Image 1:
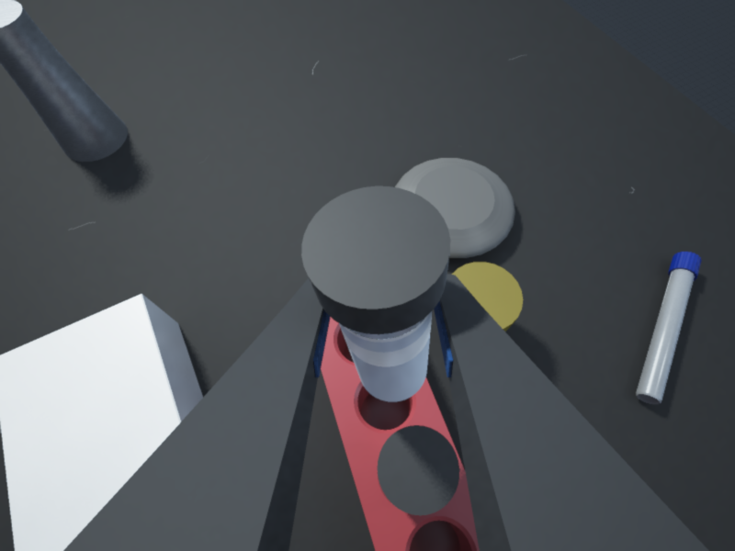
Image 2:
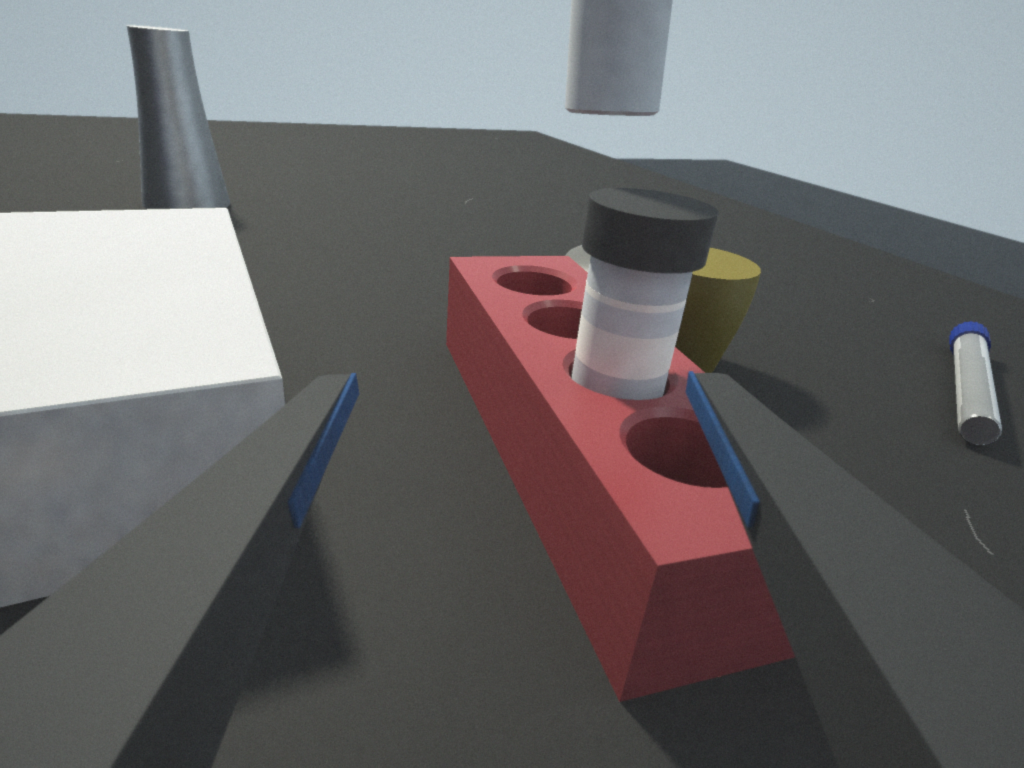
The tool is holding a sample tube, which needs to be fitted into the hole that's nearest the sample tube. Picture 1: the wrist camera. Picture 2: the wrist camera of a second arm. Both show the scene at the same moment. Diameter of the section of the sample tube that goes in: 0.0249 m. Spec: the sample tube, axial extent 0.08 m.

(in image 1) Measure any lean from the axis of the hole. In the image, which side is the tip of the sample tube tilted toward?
Right
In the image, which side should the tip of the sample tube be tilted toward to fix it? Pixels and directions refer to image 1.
Left
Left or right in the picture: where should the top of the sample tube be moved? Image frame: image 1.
Right
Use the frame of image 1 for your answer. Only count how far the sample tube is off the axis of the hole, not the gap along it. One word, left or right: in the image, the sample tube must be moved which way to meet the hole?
left
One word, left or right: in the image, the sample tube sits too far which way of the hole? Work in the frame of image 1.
right
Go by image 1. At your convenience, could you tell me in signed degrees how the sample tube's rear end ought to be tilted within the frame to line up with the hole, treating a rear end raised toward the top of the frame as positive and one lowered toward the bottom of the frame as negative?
-3°
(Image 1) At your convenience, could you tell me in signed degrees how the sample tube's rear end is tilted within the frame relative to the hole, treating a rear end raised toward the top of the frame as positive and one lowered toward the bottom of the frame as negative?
+3°
